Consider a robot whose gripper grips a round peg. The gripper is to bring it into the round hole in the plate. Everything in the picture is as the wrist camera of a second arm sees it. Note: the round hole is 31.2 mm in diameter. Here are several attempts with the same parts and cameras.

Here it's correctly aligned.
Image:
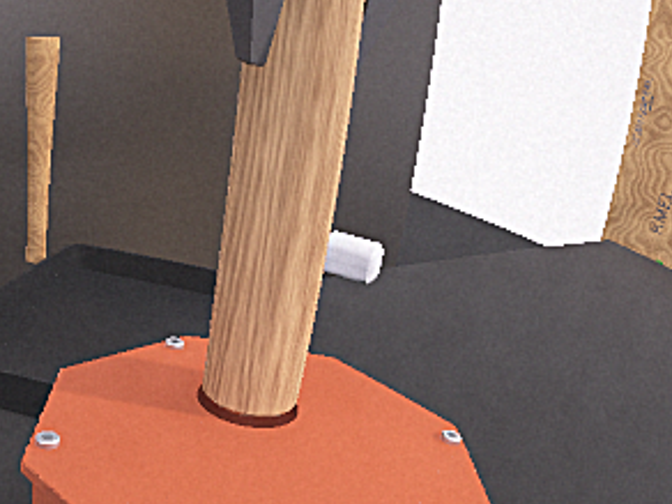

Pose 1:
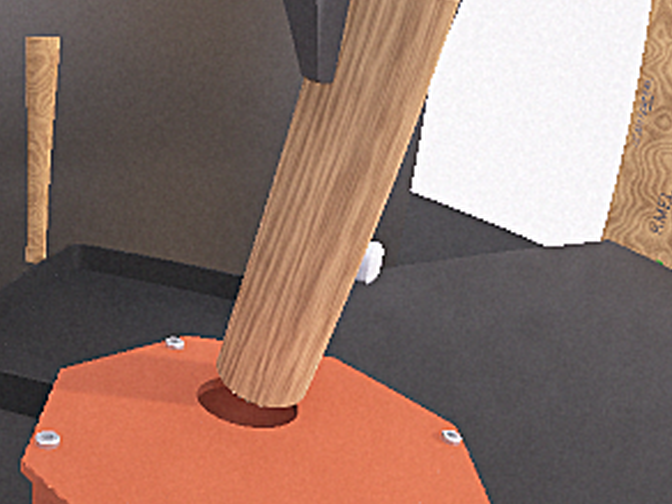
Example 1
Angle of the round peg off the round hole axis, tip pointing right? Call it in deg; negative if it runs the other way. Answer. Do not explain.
-8.4

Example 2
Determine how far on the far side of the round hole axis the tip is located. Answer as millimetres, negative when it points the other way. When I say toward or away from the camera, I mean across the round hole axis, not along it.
7

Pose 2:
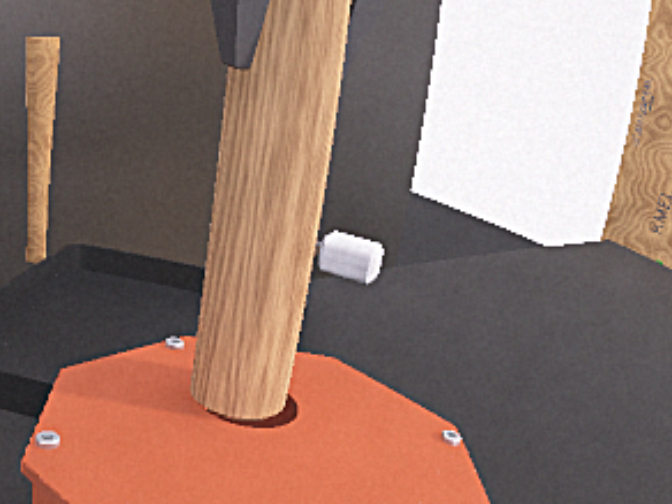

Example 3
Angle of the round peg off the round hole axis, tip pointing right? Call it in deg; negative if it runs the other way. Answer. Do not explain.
0.0

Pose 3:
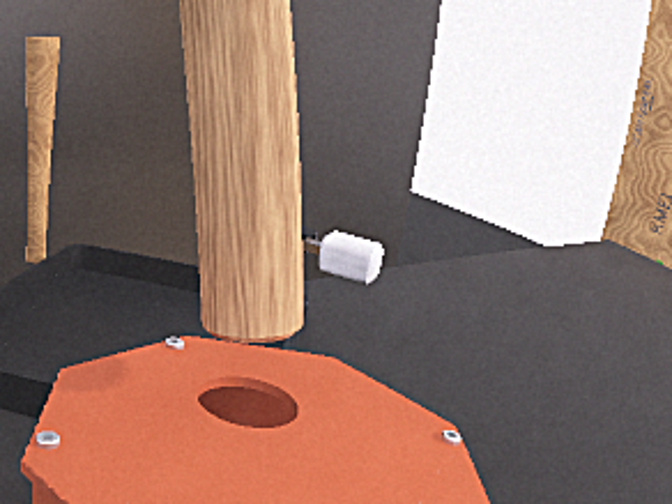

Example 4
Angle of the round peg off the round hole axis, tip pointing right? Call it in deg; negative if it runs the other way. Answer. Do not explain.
10.1

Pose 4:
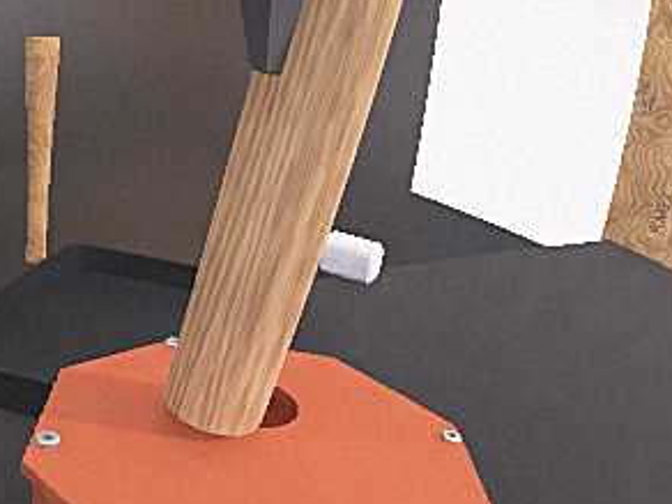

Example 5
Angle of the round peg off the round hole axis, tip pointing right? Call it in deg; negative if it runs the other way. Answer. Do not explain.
-8.4

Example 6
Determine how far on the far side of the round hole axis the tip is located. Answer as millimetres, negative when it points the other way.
-14

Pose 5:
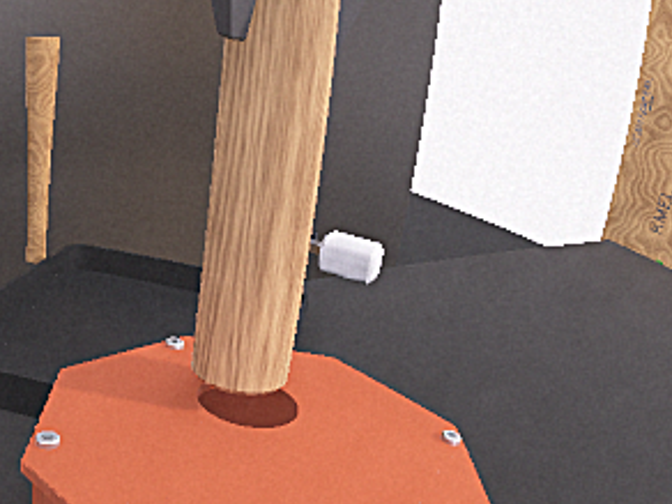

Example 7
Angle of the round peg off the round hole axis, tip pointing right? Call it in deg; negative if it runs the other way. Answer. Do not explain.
0.8

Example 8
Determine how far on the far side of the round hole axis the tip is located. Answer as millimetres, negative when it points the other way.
1

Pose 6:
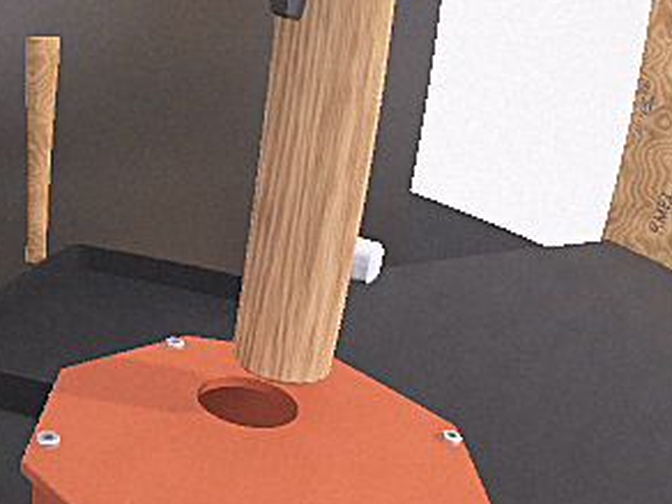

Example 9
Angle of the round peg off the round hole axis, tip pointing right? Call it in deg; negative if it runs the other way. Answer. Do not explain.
0.0

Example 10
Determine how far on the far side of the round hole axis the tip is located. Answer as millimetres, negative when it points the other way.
-1
